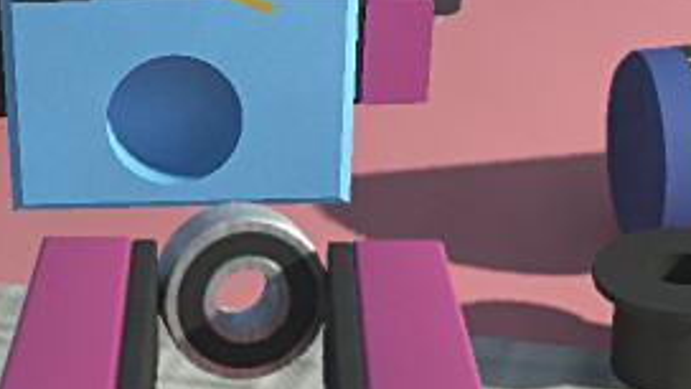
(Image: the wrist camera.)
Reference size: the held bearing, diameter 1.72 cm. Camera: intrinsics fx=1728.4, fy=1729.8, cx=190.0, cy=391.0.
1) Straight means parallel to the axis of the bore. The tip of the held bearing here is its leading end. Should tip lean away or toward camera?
toward

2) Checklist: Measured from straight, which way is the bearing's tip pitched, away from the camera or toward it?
The tip is pitched 9° away from the camera.

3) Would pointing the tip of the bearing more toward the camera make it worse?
No

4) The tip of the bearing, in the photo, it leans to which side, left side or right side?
left

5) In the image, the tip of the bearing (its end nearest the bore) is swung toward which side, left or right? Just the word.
left

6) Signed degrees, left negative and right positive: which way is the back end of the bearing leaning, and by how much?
+8°

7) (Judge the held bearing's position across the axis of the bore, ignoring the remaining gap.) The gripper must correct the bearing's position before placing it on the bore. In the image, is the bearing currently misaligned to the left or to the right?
To the right
